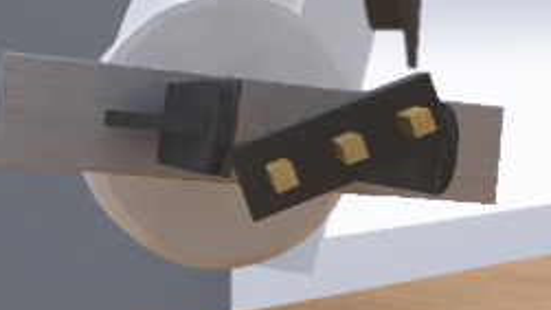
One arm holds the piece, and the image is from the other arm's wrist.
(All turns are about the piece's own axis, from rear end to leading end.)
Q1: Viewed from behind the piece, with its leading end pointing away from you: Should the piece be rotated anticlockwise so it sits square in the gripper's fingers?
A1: yes
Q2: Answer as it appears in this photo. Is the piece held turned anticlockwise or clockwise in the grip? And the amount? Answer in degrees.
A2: anticlockwise, 27°
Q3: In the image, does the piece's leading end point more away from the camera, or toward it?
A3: toward
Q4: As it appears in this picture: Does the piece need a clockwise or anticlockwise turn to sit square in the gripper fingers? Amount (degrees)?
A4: clockwise, 27°
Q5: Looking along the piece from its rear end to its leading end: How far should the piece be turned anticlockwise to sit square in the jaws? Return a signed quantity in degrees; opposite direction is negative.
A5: 27
